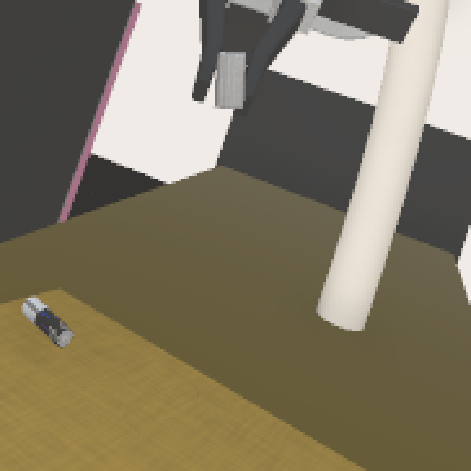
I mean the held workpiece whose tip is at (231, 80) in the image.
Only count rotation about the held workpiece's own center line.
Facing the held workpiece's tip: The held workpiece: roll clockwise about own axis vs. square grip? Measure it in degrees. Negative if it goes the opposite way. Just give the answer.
-16
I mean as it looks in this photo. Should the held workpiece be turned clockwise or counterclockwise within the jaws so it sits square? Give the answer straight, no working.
Clockwise
